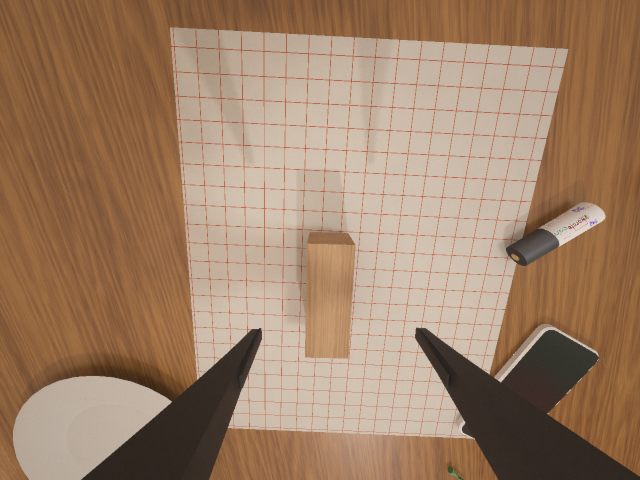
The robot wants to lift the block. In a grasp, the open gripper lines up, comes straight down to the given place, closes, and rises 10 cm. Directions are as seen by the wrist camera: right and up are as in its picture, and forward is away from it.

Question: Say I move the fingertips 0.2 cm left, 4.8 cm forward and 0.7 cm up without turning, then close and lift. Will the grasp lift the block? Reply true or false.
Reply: true

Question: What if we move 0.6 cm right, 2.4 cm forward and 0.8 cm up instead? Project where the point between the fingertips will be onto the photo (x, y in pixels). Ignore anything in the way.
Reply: (344, 307)
